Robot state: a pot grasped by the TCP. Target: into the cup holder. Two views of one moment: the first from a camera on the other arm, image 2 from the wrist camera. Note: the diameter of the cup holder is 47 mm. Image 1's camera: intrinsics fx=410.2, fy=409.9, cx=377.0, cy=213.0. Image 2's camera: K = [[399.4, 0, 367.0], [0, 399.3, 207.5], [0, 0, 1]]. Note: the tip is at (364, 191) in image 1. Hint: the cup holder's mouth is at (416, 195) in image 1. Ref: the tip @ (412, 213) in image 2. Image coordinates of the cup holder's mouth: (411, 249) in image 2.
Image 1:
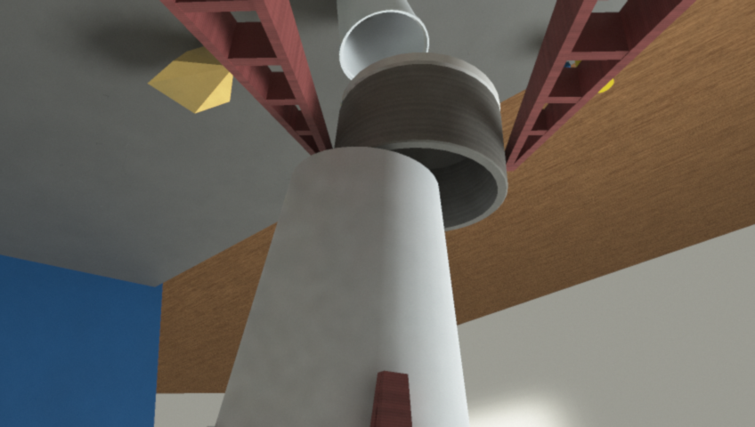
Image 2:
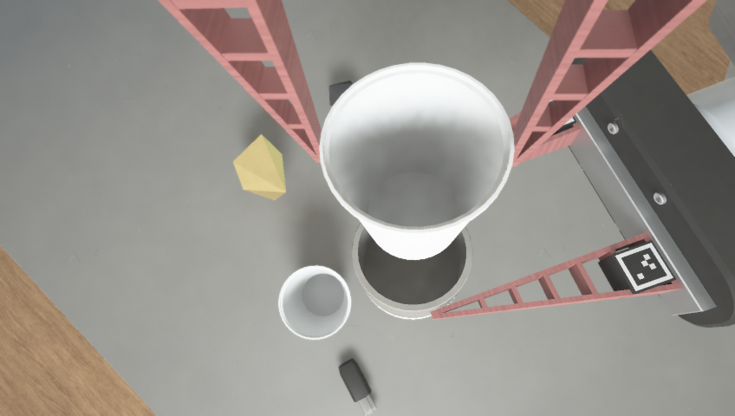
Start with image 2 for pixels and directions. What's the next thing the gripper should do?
Shift the pot 1.6 cm nearer to the camera. Then push it straight in.
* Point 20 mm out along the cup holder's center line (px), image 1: (415, 257)
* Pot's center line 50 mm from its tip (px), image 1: (349, 377)
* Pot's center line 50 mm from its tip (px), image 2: (413, 162)
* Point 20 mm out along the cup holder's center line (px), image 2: (411, 236)
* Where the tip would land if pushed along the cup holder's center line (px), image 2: (412, 215)
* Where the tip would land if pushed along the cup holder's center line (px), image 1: (365, 183)
